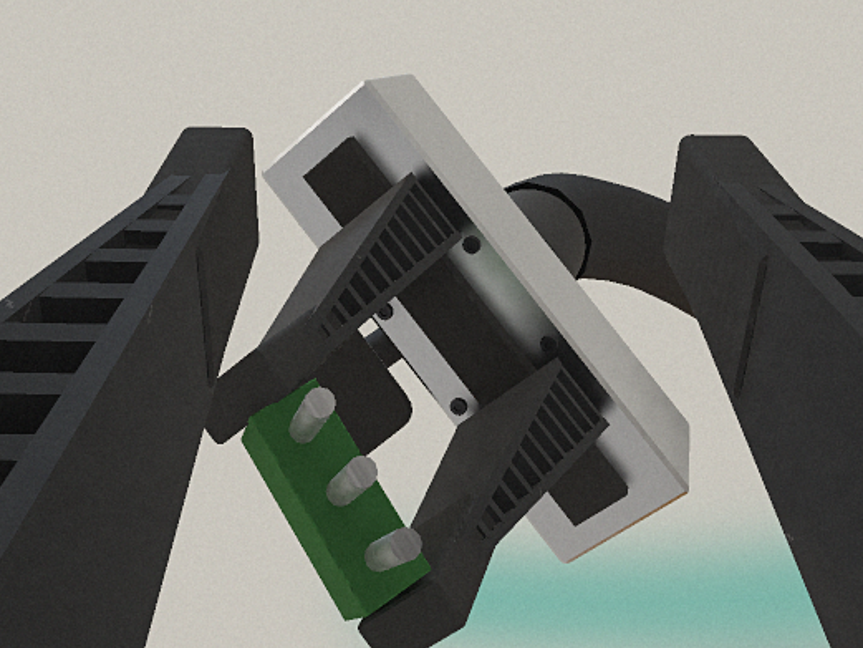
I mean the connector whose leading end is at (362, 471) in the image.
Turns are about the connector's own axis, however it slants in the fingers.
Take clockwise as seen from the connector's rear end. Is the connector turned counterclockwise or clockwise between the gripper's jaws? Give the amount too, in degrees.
counterclockwise, 9 deg
